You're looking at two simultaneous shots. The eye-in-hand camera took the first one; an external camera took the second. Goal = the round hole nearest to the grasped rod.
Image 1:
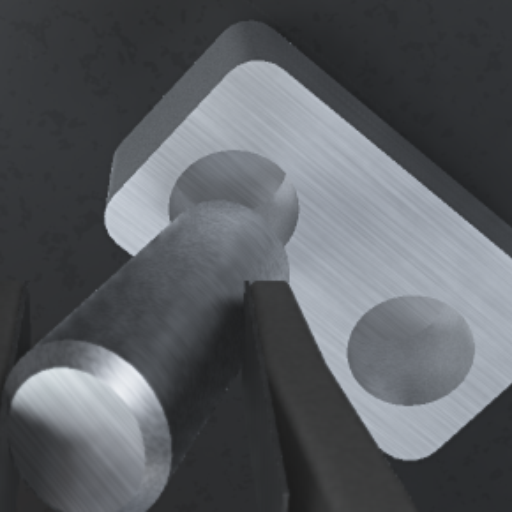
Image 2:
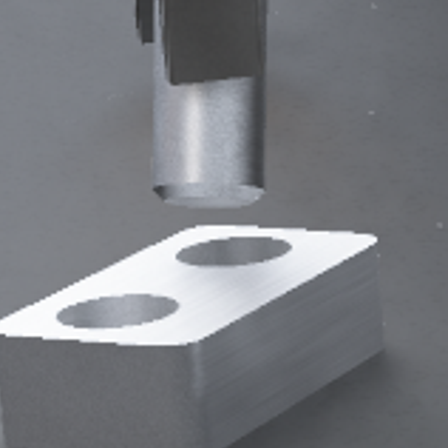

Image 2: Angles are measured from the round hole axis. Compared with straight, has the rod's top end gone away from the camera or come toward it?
Away

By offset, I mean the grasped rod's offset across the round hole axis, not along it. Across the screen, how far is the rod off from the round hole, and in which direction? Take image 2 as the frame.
3.5 mm to the left

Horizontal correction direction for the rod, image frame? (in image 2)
right

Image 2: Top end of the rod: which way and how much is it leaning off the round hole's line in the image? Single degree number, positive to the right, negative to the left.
6.1°

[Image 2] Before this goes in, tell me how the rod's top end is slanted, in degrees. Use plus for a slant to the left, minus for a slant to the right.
-6.1°
